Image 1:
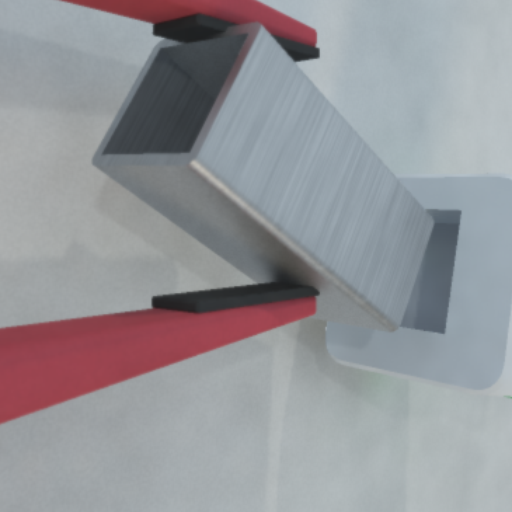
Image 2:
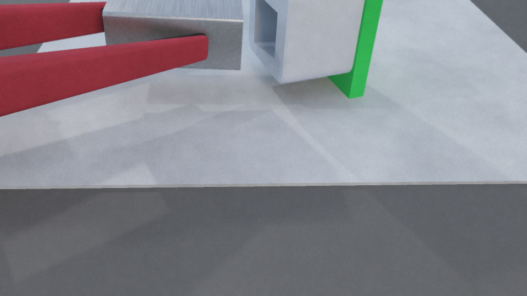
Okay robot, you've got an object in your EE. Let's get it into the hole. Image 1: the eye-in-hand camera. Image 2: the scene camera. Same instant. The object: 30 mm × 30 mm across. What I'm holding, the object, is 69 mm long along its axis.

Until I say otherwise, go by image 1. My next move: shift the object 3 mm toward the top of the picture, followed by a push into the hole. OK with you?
Not yet. Swing the object's tail end 18° toward the bottom of the picture, pivoting on its leading end. Then make that move, and guide it straight in.

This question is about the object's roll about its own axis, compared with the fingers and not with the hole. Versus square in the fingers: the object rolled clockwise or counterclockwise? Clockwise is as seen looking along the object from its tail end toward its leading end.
Clockwise
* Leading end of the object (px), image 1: (365, 267)
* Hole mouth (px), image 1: (401, 266)
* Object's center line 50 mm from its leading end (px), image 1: (238, 153)
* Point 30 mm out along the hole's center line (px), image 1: (328, 246)
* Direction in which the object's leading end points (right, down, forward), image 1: [0.54, 0.51, 0.67]
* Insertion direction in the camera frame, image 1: [0.65, 0.22, 0.73]
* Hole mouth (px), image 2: (264, 28)
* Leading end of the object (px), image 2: (240, 33)
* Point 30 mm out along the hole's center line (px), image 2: (213, 35)
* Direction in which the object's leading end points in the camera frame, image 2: [0.99, 0.02, 0.10]
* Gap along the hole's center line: 15 mm
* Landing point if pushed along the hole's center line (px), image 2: (266, 30)
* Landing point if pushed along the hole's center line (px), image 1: (400, 276)

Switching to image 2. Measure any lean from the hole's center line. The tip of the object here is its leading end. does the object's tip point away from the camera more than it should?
no

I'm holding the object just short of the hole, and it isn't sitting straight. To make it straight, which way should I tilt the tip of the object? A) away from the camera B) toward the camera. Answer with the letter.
A
